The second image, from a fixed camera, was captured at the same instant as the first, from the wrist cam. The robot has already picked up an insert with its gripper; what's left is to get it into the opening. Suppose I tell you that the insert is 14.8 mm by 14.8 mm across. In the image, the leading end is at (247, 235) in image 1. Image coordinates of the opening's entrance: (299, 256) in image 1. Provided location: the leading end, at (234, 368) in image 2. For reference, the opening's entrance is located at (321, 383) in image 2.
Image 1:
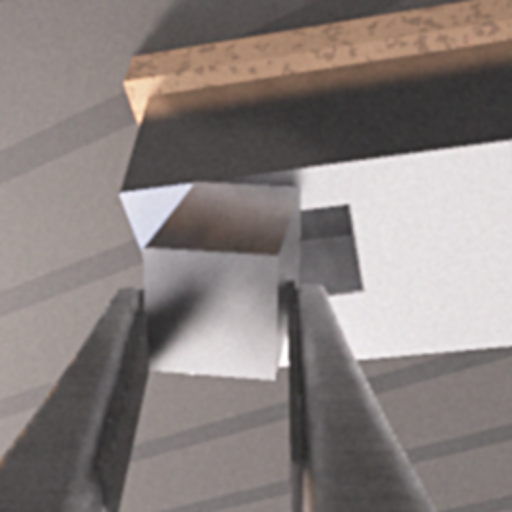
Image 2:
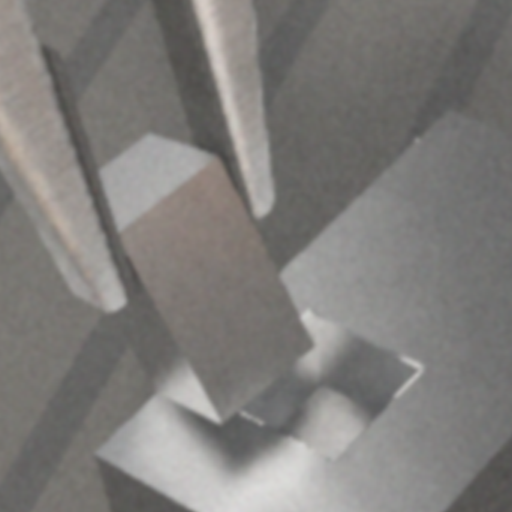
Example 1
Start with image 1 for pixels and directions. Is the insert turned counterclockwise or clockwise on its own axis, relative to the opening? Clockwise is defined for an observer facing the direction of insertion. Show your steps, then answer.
Across its leading end, its midline runs from (195, 232) to (300, 238)
Matched to the opening, that would run from (196, 241) to (299, 229)
So it's rolled about 10° clockwise
Final answer: Clockwise
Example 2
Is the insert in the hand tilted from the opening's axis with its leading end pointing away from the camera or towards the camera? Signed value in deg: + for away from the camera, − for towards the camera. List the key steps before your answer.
Leading end at (247, 235)
20 mm back along its center line: (222, 289)
If it were straight, that would be at (236, 341)
The difference has a component of 41.9 px towards the camera
At about 5.81 px/mm, that's 41.9 / 5.81 = 7.2 mm
Its tail end leans asin(7.2 / 20) = 21° that way, so its leading end points away from the camera
Final answer: 21
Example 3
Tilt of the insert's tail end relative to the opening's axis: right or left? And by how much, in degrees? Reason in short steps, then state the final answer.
Leading end at (247, 235)
20 mm back along its center line: (222, 289)
If it were straight, that would be at (236, 341)
The difference has a component of 16.0 px left
At about 8.31 px/mm, that's 16.0 / 8.31 = 1.9 mm
Its tail end leans asin(1.9 / 20) = 5° that way, so its leading end points right
Final answer: Left, 5°
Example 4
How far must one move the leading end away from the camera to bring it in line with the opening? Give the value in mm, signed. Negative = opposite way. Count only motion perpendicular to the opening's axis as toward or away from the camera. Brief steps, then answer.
Image 1: leading end at (247, 235), opening at (299, 256)
Image 2: leading end at (234, 368), opening at (321, 383)
Let g be the gap along the axis, d the offset away from image 1's camera, and s the offset to the right in image 1
s ≈ -7.6 mm
In image 1 it looks -2.7 mm out along the axis: 0.66 g + 0.75 d + 0.03 s = -2.7
In image 2 it looks 3.3 mm out along the axis: 0.66 g - 0.64 d + 0.38 s = 3.3
Solving: g = 3.3 mm, d = -6.2 mm
Final answer: 6.2
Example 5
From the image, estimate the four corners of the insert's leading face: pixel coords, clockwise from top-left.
(194, 182), (301, 187), (298, 288), (196, 281)
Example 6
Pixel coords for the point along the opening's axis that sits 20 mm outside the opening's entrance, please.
(295, 359)
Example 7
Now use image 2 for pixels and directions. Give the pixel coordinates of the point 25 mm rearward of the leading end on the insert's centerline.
(142, 199)
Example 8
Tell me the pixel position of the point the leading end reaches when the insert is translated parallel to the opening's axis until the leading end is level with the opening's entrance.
(238, 387)
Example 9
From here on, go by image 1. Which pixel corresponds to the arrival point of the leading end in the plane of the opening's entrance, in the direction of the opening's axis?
(249, 220)
